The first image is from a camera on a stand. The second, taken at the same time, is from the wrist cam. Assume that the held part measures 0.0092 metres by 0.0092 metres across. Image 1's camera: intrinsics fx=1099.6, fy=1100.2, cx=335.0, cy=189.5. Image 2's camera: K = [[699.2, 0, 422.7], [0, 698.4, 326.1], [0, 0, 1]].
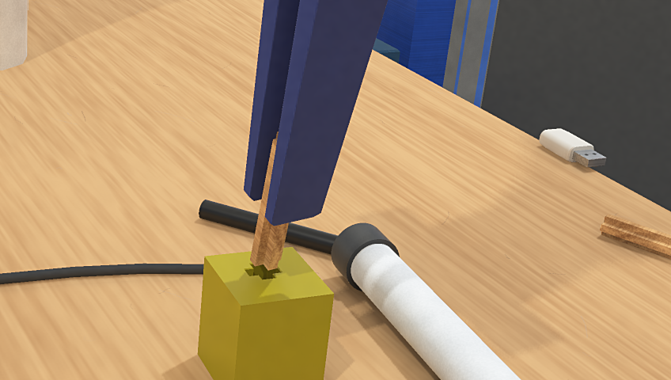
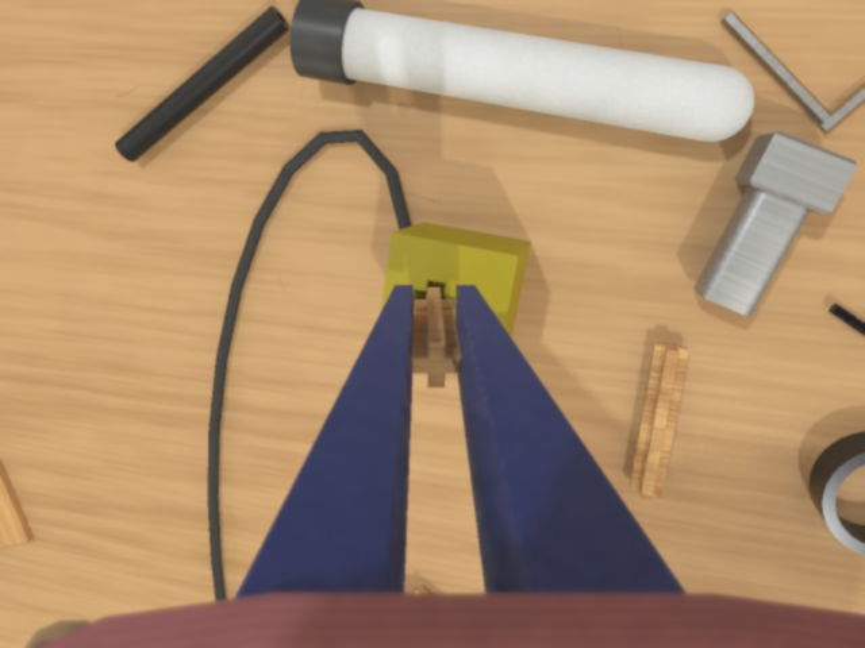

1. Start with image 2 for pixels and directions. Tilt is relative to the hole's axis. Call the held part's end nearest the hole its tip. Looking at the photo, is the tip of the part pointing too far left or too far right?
It's pointing too far left.
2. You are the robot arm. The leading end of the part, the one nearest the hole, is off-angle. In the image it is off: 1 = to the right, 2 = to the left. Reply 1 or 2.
2
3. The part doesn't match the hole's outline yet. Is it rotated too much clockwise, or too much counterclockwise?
It's rotated too much counterclockwise.
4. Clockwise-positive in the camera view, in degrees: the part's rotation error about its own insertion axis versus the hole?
-9°
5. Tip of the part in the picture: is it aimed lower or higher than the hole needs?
higher
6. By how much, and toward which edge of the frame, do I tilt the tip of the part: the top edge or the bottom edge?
3° toward the bottom edge
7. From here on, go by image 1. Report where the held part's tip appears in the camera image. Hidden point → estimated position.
(265, 260)
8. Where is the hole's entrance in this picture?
(263, 270)
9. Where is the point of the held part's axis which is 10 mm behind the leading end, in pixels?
(270, 235)
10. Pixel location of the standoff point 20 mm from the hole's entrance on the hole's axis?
(268, 211)
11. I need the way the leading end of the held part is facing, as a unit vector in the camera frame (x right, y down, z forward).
[-0.19, 0.79, 0.58]
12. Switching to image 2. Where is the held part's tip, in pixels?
(433, 305)
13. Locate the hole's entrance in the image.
(433, 302)
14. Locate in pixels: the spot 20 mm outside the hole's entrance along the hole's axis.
(414, 318)
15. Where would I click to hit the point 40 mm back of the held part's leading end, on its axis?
(436, 356)
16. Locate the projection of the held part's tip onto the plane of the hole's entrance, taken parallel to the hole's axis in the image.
(436, 302)
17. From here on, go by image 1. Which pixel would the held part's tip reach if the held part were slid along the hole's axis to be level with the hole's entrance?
(264, 271)
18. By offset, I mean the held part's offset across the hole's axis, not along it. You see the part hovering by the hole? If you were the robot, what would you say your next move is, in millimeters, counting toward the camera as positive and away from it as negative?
-1 mm
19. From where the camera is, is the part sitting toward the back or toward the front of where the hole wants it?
front
